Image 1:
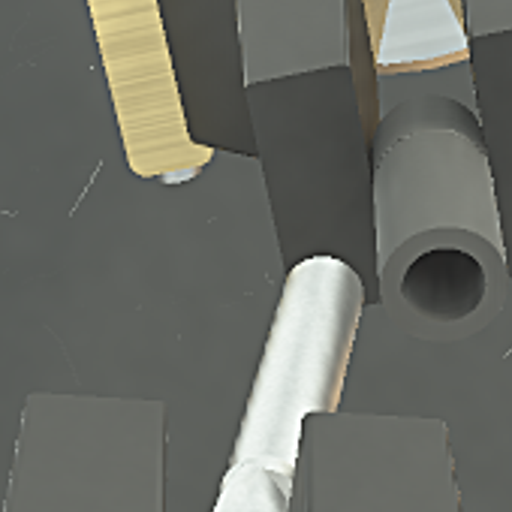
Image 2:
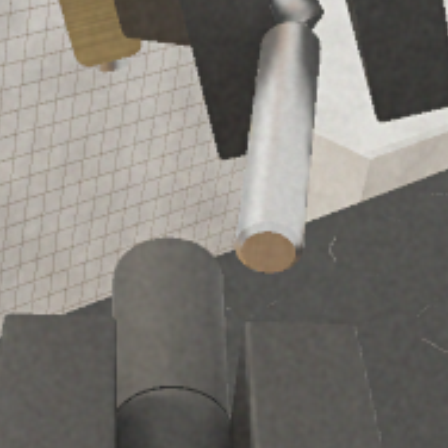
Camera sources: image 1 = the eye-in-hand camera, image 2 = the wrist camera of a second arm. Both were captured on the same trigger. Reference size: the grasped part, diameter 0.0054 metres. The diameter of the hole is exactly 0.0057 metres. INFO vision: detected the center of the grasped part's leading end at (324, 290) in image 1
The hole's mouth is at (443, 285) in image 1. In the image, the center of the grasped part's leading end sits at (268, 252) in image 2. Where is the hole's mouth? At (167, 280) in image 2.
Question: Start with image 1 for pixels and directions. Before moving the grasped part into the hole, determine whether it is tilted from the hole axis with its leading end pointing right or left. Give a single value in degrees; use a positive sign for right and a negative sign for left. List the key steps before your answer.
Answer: Leading end at (324, 290)
20 mm back along its center line: (285, 431)
If it were straight, that would be at (326, 437)
The difference has a component of 41.3 px left
At about 16.45 px/mm, that's 41.3 / 16.45 = 2.5 mm
Its rear end leans asin(2.5 / 20) = 7° that way, so its leading end points right
Answer: 7
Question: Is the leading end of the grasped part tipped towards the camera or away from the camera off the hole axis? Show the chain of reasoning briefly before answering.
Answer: Leading end at (324, 290)
20 mm back along its center line: (285, 431)
If it were straight, that would be at (326, 437)
The difference has a component of 8.0 px towards the camera
At about 14.14 px/mm, that's 8.0 / 14.14 = 0.6 mm
Its rear end leans asin(0.6 / 20) = 2° that way, so its leading end points away from the camera
Answer: Away
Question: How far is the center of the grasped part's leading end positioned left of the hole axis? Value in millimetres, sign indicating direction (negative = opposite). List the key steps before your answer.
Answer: Leading end at (324, 290), hole at (443, 285)
Gap along the axis ≈ 1.5 mm
Pushed straight in, it lands at (324, 280)
Its miss has a component of 118.9 px left
Scale that way ≈ 14.66 px/mm
Offset = 118.9 / 14.66 = 8.1 mm
Answer: 8.1
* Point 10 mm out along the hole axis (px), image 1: (451, 354)
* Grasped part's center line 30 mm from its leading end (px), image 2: (292, 34)
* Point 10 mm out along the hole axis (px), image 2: (165, 202)
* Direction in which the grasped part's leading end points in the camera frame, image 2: [-0.15, 0.74, -0.66]
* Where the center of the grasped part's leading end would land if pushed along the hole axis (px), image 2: (269, 264)
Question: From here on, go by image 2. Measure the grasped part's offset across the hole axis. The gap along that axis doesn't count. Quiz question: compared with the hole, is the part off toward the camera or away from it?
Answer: Toward it
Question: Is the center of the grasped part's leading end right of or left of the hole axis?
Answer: Right
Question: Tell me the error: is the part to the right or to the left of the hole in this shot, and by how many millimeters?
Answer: To the right, 8.1 millimeters
